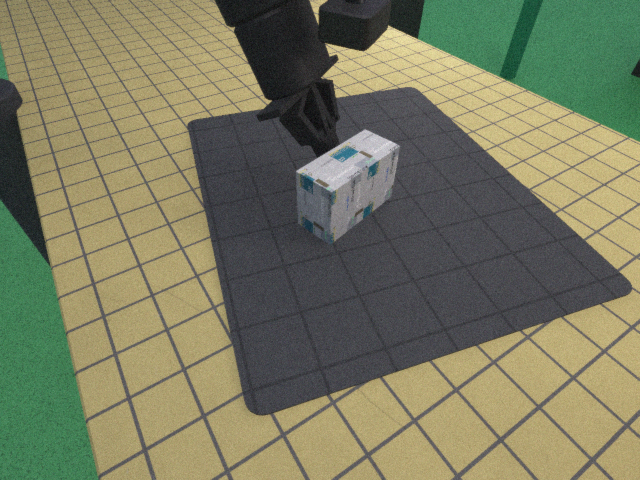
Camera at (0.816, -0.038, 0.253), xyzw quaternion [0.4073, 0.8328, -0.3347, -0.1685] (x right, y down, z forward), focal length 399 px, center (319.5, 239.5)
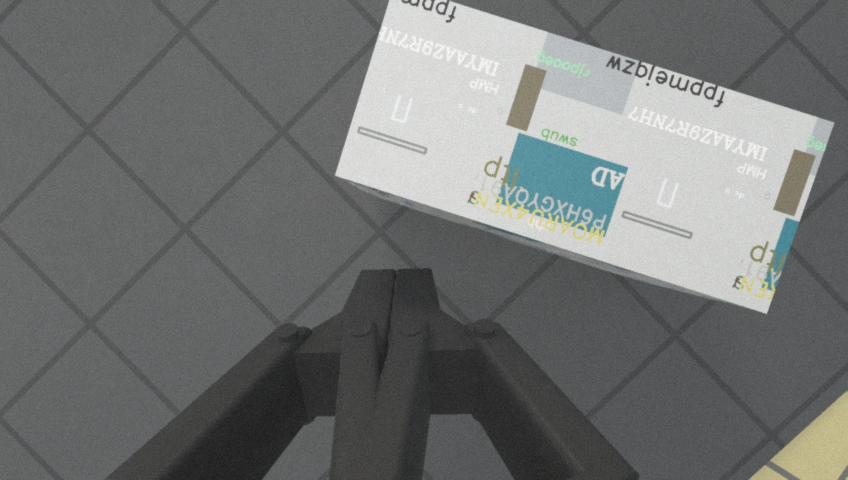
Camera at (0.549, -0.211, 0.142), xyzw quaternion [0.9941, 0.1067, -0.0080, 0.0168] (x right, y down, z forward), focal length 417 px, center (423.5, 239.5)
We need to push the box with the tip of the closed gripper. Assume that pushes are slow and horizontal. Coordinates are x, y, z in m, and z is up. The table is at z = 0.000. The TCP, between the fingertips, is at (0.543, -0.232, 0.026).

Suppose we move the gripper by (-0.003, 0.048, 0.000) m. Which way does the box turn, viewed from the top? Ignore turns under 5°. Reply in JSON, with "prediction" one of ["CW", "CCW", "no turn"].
{"prediction": "CW"}
